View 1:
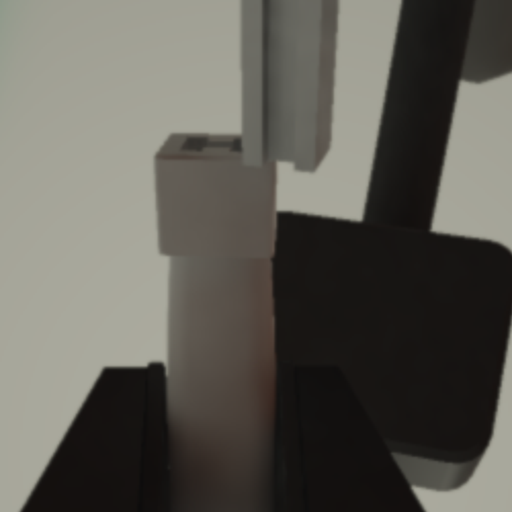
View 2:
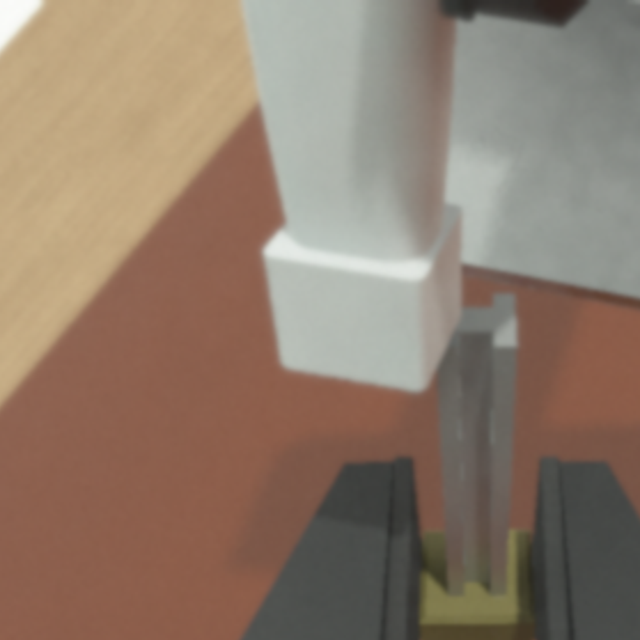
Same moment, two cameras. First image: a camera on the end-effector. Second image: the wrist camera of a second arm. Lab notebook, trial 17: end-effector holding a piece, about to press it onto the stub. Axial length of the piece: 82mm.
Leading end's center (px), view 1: (218, 144)
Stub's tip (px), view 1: (287, 156)
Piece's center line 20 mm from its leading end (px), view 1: (221, 359)
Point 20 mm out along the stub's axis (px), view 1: (282, 367)
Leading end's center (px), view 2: (374, 341)
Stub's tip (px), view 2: (475, 319)
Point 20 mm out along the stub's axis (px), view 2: (474, 26)
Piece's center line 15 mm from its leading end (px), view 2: (359, 114)
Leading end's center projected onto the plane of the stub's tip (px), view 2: (376, 350)
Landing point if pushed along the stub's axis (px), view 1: (218, 134)
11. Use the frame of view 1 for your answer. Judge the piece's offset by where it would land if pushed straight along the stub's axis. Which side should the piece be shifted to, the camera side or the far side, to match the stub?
The camera side, 5 mm.
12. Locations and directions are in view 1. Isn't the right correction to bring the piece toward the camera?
Yes
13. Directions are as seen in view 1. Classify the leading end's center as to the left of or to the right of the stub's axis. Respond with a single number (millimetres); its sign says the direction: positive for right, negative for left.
-6
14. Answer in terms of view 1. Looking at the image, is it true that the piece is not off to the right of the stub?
Yes
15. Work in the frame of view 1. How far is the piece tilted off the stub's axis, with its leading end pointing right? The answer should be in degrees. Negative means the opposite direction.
+1
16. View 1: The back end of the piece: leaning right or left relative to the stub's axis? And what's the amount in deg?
1 degree left
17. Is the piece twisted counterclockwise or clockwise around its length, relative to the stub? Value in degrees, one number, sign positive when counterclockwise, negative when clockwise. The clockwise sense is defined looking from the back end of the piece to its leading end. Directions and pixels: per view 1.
-14
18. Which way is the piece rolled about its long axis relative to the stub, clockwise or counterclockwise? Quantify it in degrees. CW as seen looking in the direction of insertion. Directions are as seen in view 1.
14 degrees clockwise
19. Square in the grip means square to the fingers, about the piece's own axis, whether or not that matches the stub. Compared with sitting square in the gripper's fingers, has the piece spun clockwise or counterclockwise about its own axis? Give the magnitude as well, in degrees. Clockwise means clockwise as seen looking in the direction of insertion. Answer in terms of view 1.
5 degrees counterclockwise
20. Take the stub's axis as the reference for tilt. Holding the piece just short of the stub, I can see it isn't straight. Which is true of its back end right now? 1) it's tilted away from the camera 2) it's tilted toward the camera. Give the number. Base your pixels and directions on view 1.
2
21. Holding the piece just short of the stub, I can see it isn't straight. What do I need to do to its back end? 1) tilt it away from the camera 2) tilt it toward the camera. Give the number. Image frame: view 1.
1
